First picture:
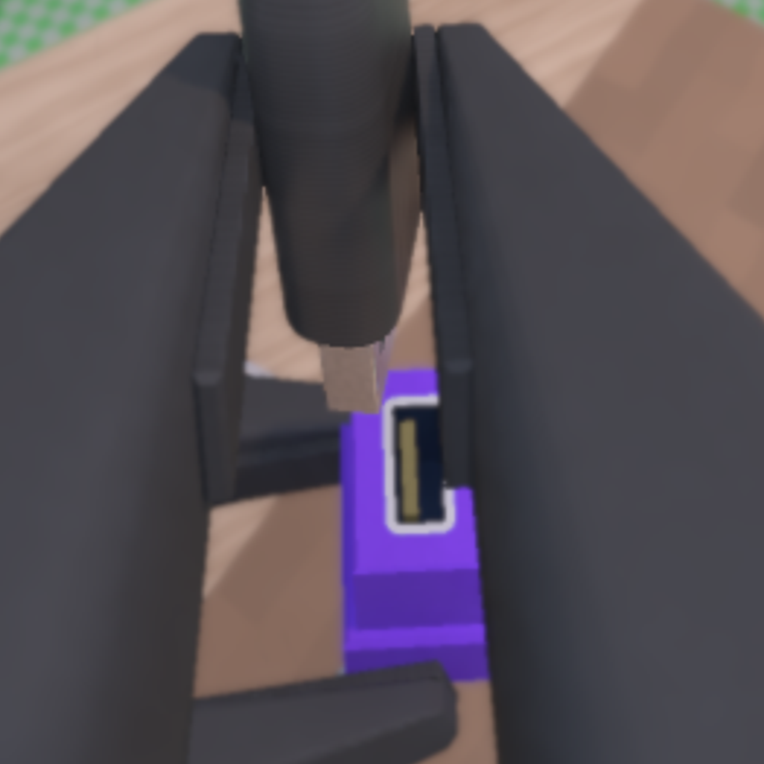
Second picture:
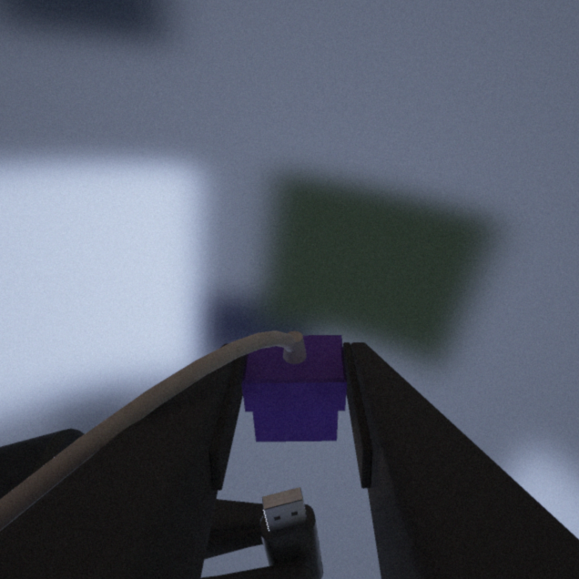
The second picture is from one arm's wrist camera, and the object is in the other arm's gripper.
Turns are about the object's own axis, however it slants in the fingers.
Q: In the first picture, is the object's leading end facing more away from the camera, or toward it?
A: away
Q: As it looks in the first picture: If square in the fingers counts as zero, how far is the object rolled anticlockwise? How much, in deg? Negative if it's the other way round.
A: -12
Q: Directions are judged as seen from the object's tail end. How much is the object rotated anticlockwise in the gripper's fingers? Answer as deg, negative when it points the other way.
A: -12
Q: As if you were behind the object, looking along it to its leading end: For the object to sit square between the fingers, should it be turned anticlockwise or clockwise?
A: anticlockwise
